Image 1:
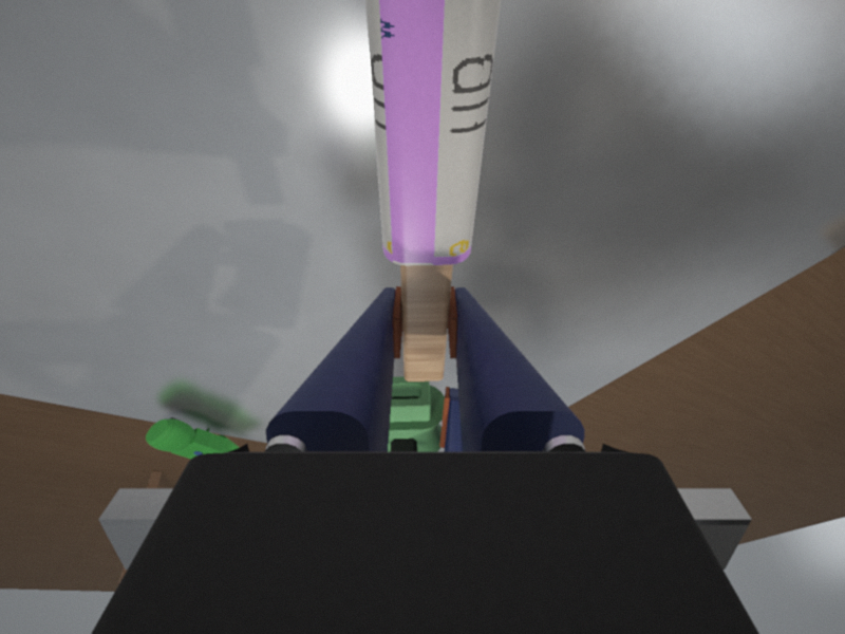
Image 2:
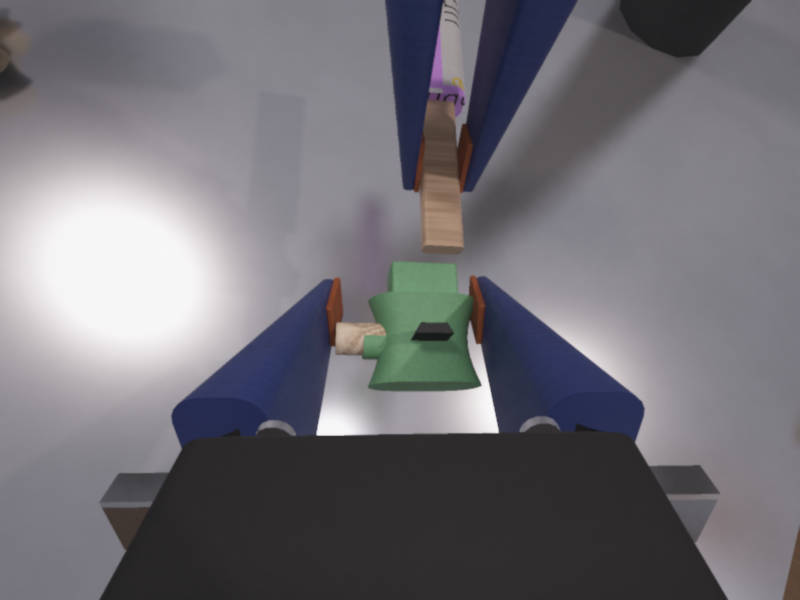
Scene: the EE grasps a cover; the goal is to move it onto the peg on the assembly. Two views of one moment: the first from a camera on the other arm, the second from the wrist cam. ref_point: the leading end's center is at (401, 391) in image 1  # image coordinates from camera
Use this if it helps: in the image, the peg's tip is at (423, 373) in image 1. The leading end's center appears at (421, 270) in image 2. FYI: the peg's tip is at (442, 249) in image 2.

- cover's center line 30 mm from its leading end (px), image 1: (404, 433)
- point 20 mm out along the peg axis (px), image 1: (423, 405)
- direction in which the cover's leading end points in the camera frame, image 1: [0.01, -0.64, -0.77]
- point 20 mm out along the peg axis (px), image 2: (445, 315)
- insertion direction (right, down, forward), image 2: [-0.02, -0.95, 0.32]
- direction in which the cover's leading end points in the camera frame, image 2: [-0.02, -0.95, 0.33]
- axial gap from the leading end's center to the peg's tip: 7.4 mm
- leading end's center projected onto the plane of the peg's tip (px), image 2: (420, 246)
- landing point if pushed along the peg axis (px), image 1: (401, 378)
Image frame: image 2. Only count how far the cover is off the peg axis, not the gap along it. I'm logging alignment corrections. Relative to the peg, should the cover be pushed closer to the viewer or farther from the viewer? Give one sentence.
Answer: It should be pushed farther from the viewer.
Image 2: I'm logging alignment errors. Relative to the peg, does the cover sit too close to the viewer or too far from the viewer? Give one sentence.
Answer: It sits too close to the viewer.
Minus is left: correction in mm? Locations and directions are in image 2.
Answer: 6.4 mm
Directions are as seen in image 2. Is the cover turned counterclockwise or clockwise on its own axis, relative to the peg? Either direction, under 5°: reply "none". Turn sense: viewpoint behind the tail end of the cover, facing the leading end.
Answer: none
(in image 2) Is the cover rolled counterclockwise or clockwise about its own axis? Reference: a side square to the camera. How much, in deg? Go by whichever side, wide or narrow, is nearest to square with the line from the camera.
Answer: clockwise, 11°
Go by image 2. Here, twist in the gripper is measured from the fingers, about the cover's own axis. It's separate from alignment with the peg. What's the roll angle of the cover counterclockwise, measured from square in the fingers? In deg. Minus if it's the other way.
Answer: -9
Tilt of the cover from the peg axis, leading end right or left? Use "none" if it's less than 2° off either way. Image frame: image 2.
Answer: none
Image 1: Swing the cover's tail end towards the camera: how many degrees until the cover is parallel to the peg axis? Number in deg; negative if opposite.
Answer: 0
